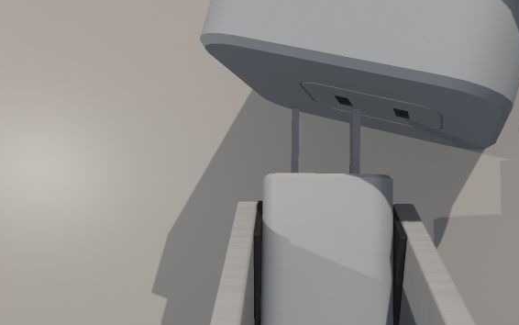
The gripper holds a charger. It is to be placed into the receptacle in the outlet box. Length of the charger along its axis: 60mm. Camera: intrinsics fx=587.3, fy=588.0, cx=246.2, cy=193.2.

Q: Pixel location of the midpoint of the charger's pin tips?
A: (325, 110)
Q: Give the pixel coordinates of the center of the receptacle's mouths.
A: (372, 107)
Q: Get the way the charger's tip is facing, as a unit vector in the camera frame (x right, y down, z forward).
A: [0.02, -1.00, 0.08]
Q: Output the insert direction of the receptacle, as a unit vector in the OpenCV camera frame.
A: [0.28, -0.96, -0.01]
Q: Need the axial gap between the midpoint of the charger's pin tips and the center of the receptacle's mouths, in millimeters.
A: 3.3 mm
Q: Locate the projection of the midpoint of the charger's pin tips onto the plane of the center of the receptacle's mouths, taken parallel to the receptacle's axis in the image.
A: (329, 95)
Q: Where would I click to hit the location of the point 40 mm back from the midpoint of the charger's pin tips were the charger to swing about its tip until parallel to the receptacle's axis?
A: (273, 288)
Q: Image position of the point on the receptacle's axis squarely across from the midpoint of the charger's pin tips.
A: (368, 122)
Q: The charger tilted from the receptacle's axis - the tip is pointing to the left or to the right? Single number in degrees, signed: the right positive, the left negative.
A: -15
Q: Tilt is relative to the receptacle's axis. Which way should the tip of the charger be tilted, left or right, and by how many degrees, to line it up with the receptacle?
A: Right, 15 degrees
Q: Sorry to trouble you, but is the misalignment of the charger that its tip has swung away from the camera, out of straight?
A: Yes
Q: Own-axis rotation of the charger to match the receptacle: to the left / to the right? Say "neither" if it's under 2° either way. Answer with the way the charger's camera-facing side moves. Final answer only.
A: Left
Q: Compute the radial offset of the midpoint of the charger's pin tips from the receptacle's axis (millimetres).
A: 9.5 mm
